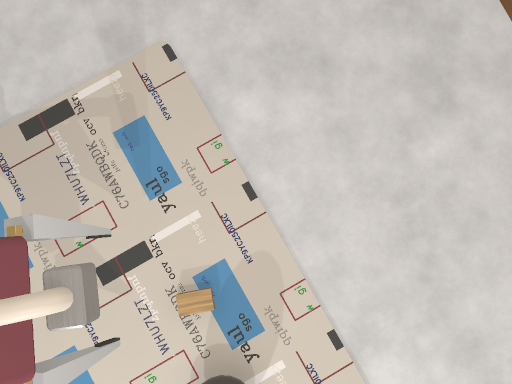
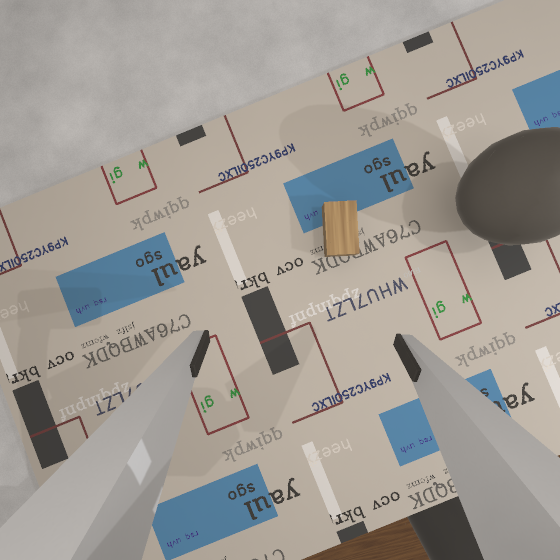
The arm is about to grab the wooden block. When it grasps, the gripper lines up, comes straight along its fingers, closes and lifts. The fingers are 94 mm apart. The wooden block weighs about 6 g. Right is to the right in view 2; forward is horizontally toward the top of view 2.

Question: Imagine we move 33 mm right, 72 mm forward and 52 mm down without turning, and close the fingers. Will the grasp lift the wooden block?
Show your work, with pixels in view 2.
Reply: Open fingertips: (276, 221) and (408, 222)
Their height above the table: 9 mm
Way in: clear.
The fingers overlap it by 5 mm from their tips.
Width at the pads: 22 mm
Once gripped, the pads press on it head-on.
Weight: about 6 g
Center of mass: (340, 229)
The pads can hold that.
Answer: Yes.

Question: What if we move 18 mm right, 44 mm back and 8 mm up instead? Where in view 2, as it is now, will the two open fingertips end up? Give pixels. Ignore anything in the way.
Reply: (241, 431) and (440, 435)

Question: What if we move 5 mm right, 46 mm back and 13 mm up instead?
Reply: (211, 441) and (417, 446)

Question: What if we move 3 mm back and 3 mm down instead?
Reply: (211, 340) and (391, 343)

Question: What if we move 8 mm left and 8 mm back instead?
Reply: (194, 351) and (378, 355)
